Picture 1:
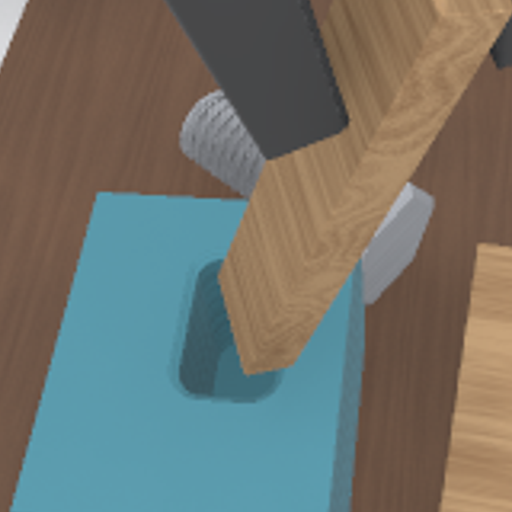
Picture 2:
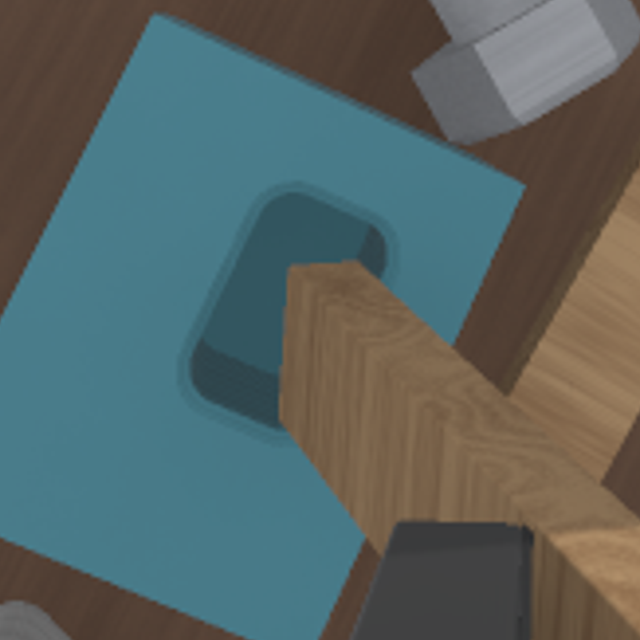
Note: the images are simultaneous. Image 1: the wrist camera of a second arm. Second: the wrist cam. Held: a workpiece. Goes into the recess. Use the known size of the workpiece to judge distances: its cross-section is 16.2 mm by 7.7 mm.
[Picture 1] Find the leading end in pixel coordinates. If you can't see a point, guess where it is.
(255, 319)
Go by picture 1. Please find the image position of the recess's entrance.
(234, 321)
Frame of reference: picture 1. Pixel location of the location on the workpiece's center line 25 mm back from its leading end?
(295, 241)
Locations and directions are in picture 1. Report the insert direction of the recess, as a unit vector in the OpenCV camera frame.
[0.05, 0.64, 0.77]
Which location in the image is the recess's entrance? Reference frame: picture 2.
(290, 313)
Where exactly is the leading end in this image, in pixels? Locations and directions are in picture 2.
(319, 340)
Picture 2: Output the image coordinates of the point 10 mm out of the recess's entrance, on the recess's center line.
(292, 330)
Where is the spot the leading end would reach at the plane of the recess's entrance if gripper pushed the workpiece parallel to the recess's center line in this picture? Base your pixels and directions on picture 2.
(318, 335)
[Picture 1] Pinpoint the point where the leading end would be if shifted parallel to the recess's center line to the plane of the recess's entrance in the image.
(257, 328)
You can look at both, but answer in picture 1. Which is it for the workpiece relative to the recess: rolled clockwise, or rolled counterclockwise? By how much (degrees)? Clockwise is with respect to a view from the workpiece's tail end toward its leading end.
24 degrees counterclockwise
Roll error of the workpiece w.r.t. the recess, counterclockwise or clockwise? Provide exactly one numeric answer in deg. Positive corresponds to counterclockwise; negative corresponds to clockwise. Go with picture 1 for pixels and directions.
24
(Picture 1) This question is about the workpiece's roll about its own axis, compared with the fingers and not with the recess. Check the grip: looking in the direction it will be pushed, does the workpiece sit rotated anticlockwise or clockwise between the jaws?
It sits rotated clockwise between the jaws.
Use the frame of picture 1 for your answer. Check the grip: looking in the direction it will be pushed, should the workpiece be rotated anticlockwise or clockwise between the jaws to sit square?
It should be rotated anticlockwise between the jaws.
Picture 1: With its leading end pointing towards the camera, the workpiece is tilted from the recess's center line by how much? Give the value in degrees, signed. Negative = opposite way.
-8
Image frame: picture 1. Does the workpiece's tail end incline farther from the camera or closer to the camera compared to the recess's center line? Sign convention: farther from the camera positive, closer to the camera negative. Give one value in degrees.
-8
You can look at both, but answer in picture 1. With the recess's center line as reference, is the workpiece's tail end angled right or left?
Right
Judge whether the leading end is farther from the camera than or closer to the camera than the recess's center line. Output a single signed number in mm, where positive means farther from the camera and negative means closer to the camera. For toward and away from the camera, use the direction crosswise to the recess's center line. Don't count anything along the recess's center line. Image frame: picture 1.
-2.0
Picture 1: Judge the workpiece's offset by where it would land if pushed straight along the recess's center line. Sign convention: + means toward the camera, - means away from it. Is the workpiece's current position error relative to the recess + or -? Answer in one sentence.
The error is +.
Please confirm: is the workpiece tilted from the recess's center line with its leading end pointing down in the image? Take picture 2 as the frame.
No
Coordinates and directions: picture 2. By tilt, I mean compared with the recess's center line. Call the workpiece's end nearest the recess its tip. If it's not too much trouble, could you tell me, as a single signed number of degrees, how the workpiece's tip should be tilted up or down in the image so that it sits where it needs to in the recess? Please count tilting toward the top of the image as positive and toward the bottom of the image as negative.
-10°
